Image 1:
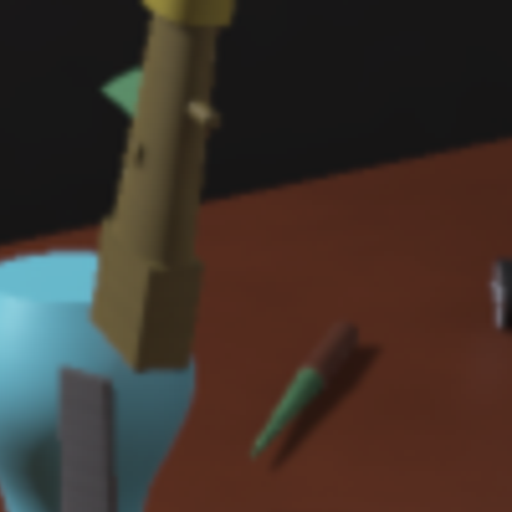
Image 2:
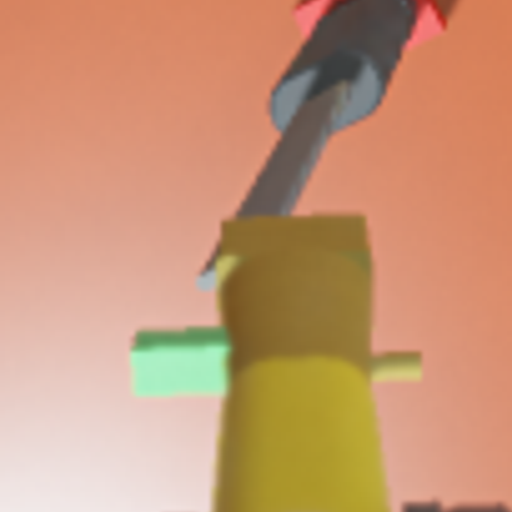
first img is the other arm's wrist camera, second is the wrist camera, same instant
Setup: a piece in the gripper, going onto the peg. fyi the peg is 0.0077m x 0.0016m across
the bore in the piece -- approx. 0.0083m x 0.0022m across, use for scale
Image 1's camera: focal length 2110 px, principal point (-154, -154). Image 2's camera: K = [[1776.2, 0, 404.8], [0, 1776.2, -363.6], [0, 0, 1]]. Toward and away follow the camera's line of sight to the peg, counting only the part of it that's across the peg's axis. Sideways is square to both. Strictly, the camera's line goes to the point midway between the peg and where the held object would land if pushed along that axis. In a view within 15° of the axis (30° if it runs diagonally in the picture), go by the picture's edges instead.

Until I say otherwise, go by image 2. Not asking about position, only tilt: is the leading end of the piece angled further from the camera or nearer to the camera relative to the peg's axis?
Further
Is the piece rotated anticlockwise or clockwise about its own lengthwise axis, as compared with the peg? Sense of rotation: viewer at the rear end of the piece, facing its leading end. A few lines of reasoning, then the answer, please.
Across its leading end, its midline runs from (222, 256) to (366, 249)
Matched to the peg, that would run from (230, 288) to (358, 217)
So it's rolled about 27° clockwise
So: Clockwise
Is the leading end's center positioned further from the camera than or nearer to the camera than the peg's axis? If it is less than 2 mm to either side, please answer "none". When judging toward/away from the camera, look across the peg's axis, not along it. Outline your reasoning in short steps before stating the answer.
Image 2: leading end at (294, 252), peg at (233, 269)
Image 1: leading end at (137, 345), peg at (85, 374)
Let g be the gap along the axis, d the offset away from image 2's camera, and s the offset to the right in image 2
s ≈ 4.3 mm
In image 2 it looks -3.8 mm out along the axis: 0.41 g + 0.91 d - 0.03 s = -3.8
In image 1 it looks 3.1 mm out along the axis: 0.95 g + 0.03 d - 0.32 s = 3.1
Solving: g = 4.9 mm, d = -6.2 mm
So: Nearer
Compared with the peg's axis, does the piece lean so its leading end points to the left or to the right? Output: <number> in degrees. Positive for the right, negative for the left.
-7
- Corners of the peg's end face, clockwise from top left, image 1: (55, 368), (64, 365), (115, 379), (107, 383)
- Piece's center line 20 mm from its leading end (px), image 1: (162, 177)
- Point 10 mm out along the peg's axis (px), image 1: (82, 288)
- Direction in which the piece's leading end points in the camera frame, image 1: [-0.10, 0.97, 0.23]
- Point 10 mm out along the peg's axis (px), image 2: (208, 314)
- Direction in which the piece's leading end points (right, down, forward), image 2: [-0.07, 0.06, 1.00]
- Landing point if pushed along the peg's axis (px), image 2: (303, 232)
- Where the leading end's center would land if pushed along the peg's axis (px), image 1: (138, 388)
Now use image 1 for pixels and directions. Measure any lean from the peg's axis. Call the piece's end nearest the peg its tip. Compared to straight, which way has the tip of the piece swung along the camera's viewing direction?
Away from the camera
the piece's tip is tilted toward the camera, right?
no
